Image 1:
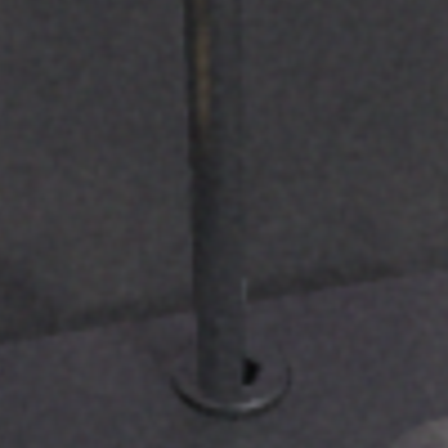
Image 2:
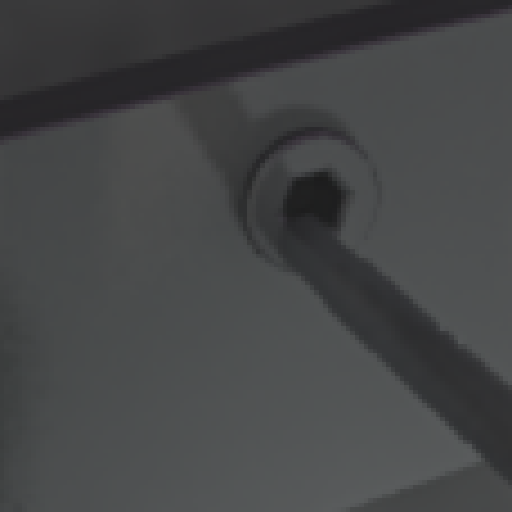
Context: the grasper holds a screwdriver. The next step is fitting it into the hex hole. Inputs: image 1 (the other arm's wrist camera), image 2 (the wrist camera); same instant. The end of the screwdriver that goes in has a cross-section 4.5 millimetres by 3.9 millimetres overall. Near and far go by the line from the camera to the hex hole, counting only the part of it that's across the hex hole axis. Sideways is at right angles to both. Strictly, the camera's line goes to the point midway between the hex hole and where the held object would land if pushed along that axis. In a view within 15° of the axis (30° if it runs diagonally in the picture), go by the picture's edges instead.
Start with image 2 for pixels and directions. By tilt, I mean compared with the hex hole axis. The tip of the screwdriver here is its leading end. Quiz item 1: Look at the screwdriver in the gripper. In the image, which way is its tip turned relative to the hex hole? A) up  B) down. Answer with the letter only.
A
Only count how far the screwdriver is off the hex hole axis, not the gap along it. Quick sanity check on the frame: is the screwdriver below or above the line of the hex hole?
Below
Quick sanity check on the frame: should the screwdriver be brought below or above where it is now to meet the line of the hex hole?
Above
